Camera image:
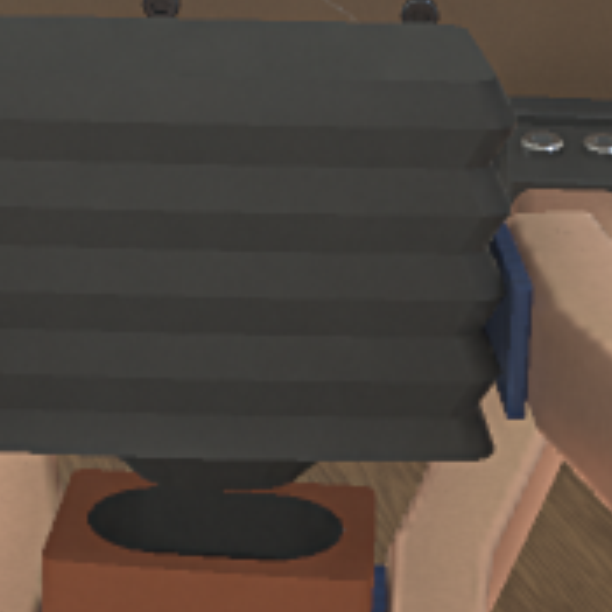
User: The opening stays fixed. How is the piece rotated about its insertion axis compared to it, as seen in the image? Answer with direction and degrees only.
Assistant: counterclockwise 5 degrees

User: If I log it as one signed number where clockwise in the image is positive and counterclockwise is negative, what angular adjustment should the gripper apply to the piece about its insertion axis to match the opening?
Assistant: 5°

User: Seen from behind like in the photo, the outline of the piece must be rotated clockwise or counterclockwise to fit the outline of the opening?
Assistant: clockwise
